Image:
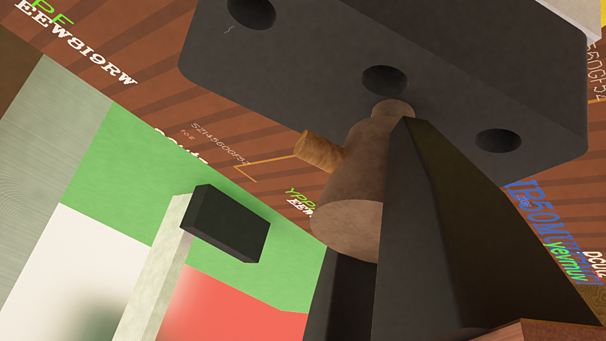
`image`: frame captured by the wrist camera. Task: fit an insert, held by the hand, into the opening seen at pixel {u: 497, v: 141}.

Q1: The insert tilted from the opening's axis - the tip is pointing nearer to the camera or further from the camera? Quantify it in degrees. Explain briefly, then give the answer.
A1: Tip at (393, 113)
30 mm back along its center line: (375, 217)
If it were straight, that would be at (370, 224)
The difference has a component of 6.6 px nearer to the camera
At about 1.85 px/mm, that's 6.6 / 1.85 = 3.6 mm
Its rear end leans asin(3.6 / 30) = 7° that way, so its tip points further from the camera
=> 7° further
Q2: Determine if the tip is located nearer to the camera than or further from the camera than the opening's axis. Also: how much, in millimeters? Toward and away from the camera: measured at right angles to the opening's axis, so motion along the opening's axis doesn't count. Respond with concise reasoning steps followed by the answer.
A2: Tip at (393, 113), opening at (497, 141)
Gap along the axis ≈ 0.7 mm
Pushed straight in, it lands at (394, 111)
Its miss has a component of 18.4 px nearer to the camera
Scale that way ≈ 2.31 px/mm
Offset = 18.4 / 2.31 = 8.0 mm
=> 8.0 mm nearer
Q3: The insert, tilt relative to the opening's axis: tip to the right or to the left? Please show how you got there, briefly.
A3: Tip at (393, 113)
30 mm back along its center line: (375, 217)
If it were straight, that would be at (370, 224)
The difference has a component of 5.8 px to the right
At about 4.66 px/mm, that's 5.8 / 4.66 = 1.2 mm
Its rear end leans asin(1.2 / 30) = 2° that way, so its tip points to the left
=> left
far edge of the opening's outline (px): (493, 152)
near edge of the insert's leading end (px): (393, 99)
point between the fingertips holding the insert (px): (376, 166)
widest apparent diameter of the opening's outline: 47 px
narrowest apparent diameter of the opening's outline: 24 px
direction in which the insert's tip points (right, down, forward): [0.23, -0.80, 0.55]
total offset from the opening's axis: 26.7 mm
